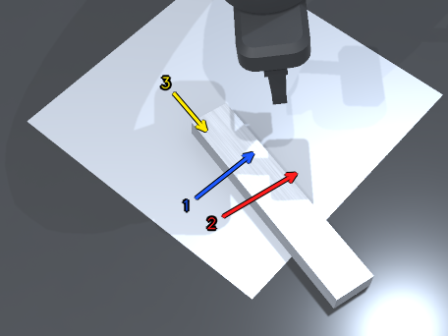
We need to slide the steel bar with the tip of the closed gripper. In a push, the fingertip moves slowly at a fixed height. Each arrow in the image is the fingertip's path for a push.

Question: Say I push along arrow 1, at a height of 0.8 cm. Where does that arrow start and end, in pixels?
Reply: From [196, 197] to [252, 153]

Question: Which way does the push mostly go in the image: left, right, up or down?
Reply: right

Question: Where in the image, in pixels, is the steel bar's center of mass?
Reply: [277, 200]

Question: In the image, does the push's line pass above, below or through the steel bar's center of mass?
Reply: Above it

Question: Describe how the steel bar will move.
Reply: It slides, and turns clockwise by about 20° (seen from above).
